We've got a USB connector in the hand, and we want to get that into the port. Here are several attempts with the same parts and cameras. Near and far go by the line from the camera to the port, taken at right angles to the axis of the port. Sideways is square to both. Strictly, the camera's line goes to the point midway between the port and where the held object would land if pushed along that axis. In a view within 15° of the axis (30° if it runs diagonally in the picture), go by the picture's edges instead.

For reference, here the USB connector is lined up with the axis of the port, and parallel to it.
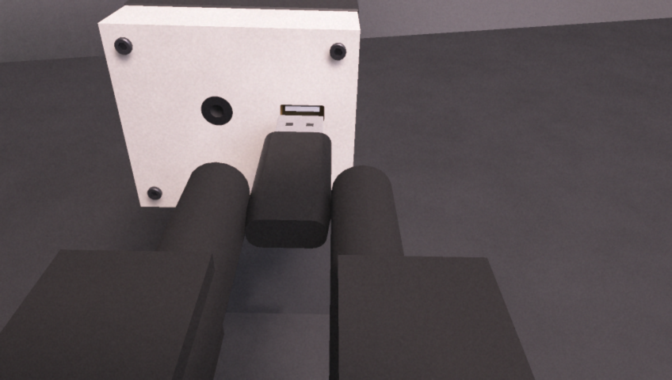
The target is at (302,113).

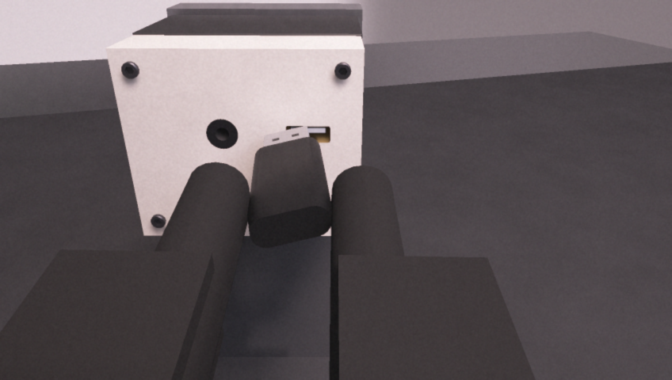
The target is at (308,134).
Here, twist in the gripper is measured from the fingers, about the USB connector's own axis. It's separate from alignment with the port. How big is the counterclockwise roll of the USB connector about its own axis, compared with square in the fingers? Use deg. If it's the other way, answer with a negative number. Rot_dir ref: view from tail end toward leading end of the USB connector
13
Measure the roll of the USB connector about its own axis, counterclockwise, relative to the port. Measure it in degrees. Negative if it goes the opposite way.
12
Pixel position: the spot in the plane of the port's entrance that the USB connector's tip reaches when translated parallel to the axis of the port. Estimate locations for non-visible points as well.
(288,134)
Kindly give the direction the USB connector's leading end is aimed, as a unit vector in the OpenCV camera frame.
[-0.10, -0.44, 0.89]

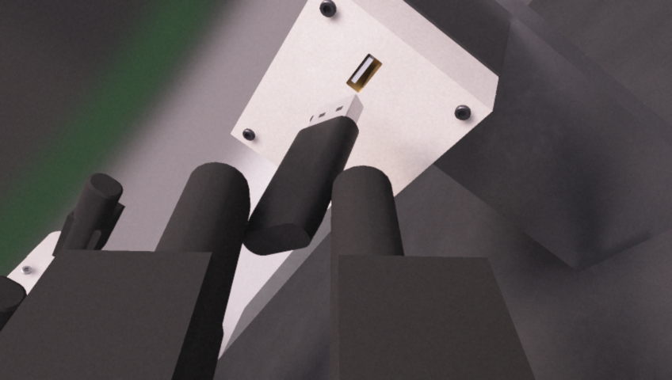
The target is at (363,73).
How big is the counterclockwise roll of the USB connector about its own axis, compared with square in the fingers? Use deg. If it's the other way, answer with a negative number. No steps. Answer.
32
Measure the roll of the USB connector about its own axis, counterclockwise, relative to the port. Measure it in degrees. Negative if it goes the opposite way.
-28
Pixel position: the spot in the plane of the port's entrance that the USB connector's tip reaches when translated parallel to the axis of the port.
(358,78)
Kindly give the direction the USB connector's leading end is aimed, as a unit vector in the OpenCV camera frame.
[0.27, -0.65, 0.71]

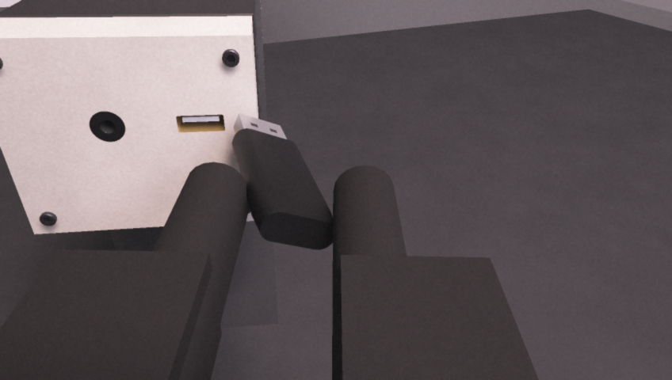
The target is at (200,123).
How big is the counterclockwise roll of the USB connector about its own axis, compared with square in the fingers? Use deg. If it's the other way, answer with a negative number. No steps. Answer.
-24
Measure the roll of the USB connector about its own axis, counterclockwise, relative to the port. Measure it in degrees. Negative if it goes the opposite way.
-24
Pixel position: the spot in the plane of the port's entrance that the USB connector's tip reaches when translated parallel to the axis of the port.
(257,121)
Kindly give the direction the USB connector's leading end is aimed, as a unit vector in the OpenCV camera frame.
[-0.30, -0.52, 0.80]

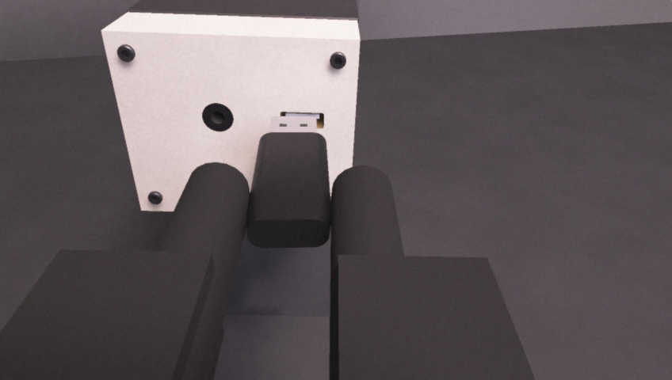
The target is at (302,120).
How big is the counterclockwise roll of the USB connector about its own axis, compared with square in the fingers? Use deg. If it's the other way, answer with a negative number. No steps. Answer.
0
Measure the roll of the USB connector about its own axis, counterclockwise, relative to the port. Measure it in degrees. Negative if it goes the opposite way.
1
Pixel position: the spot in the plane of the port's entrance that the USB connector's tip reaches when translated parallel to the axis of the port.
(295,113)
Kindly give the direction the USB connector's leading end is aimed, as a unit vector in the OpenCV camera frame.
[-0.05, -0.54, 0.84]

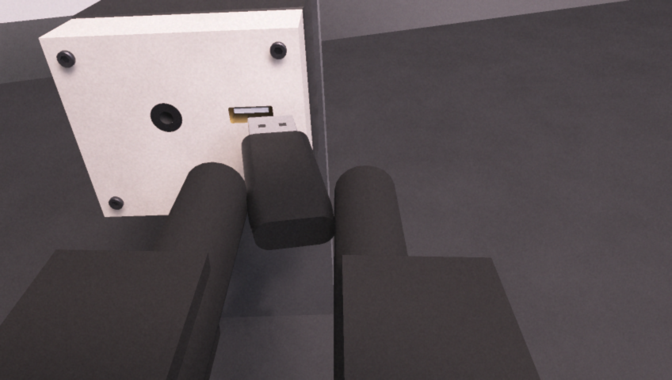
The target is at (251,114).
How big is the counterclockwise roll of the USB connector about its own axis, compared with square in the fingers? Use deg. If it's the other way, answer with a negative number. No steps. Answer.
0
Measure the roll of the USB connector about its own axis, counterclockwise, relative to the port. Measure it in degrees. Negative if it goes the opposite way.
-4
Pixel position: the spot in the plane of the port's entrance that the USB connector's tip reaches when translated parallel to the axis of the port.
(273,113)
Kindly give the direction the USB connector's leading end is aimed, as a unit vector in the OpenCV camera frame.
[-0.21, -0.54, 0.82]

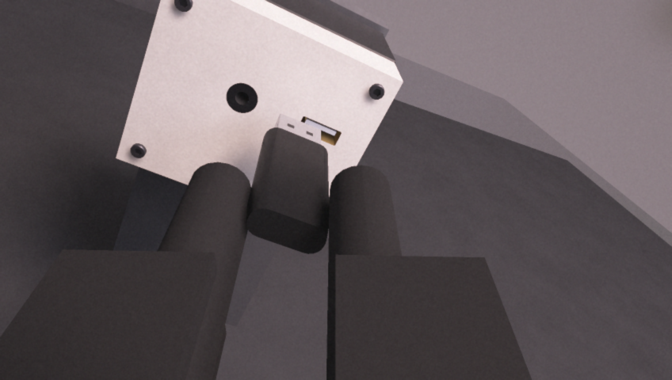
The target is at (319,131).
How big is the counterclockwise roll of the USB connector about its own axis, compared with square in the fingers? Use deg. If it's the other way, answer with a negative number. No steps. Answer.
-23
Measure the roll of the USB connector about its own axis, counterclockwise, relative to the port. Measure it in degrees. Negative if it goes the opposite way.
1
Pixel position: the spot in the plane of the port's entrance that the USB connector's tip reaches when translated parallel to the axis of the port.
(299,115)
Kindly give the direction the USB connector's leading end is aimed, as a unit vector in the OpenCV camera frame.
[-0.03, -0.51, 0.86]

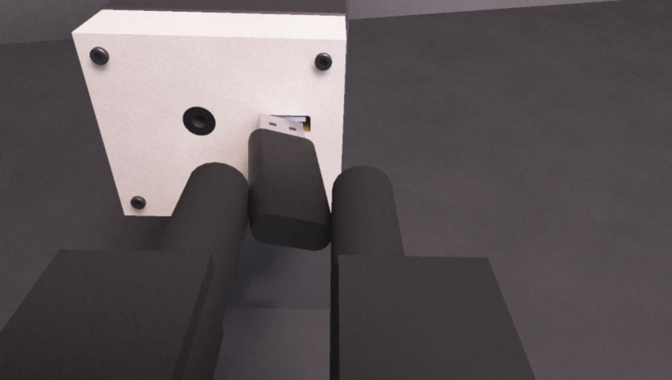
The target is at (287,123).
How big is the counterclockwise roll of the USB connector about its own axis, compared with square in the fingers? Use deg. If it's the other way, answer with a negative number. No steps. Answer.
-17
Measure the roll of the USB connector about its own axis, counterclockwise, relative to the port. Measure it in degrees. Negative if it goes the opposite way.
-17
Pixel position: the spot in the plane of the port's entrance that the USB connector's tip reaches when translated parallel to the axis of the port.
(279,123)
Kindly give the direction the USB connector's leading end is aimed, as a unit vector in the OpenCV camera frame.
[-0.15, -0.53, 0.83]
